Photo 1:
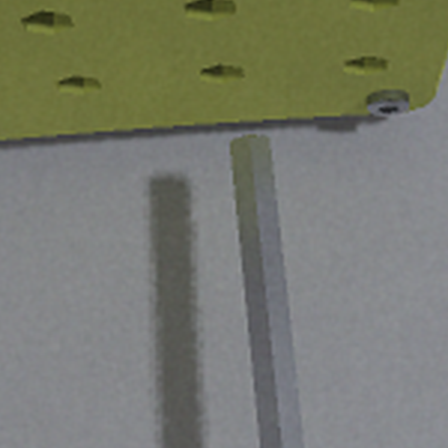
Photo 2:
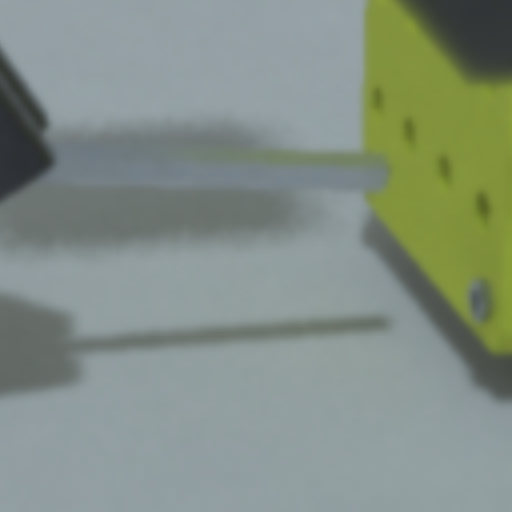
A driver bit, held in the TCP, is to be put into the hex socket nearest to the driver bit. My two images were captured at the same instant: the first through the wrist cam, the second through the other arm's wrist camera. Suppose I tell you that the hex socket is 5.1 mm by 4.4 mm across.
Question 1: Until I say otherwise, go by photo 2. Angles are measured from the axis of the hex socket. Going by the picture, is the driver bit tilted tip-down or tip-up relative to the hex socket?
tip-down

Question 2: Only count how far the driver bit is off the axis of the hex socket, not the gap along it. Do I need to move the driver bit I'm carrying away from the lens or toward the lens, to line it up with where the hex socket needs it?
I need to move it away from the lens.

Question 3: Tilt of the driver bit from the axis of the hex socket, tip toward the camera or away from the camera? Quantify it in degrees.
away, 4°

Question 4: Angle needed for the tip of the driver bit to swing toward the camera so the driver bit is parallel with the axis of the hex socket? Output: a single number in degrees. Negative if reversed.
4
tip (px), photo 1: (249, 142)
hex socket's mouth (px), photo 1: (221, 74)
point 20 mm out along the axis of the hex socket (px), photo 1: (231, 267)
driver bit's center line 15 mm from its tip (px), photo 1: (265, 288)
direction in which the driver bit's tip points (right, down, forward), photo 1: [-0.09, -0.96, 0.26]
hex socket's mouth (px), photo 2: (444, 172)
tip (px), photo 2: (384, 172)
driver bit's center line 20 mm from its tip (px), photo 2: (210, 167)
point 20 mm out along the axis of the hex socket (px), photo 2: (272, 180)
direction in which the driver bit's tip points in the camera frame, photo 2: [0.91, 0.01, 0.42]
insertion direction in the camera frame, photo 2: [0.94, -0.06, 0.34]
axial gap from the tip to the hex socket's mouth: 0.8 cm
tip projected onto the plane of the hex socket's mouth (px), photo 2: (450, 169)
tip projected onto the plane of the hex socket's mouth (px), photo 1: (245, 68)

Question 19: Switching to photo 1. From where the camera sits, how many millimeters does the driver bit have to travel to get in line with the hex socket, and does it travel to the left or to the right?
2 mm, to the left

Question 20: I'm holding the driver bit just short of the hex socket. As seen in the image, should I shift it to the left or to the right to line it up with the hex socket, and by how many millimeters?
To the left, 2 mm
